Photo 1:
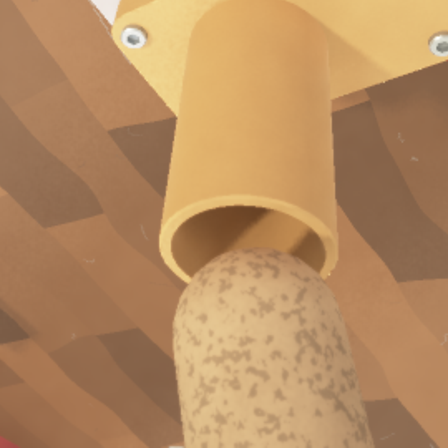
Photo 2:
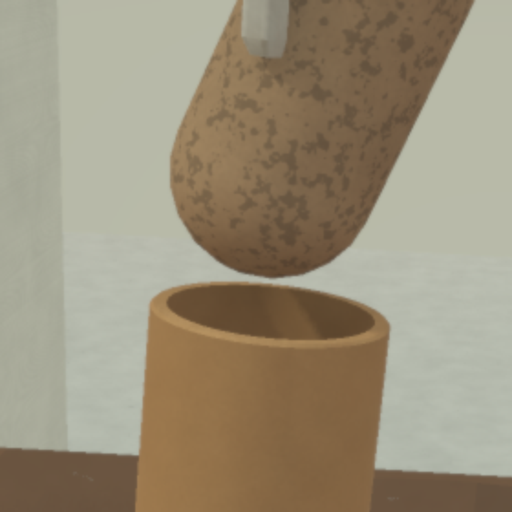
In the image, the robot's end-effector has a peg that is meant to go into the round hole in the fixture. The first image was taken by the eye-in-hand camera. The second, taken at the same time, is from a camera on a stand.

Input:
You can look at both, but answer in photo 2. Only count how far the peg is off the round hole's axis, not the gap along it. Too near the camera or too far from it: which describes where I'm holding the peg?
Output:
Too far from it.
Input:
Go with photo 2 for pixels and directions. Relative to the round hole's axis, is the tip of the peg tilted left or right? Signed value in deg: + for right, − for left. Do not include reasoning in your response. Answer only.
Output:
-20
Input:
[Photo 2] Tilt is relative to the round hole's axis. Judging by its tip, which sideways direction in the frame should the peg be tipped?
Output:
Right
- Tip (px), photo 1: [243, 253]
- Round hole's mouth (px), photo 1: [247, 253]
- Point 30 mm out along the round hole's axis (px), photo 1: [238, 437]
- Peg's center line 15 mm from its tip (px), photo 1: [261, 352]
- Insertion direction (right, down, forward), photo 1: [0.11, -0.66, 0.75]
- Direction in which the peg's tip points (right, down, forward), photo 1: [-0.13, -0.82, 0.56]
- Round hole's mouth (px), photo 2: [271, 311]
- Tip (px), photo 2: [231, 264]
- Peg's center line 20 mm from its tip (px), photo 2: [299, 120]
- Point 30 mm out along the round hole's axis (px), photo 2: [293, 67]
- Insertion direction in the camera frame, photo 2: [-0.13, 0.94, 0.31]
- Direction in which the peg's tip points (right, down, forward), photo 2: [-0.45, 0.86, 0.23]
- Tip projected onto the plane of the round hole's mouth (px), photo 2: [228, 299]
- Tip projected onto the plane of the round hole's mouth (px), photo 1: [245, 230]
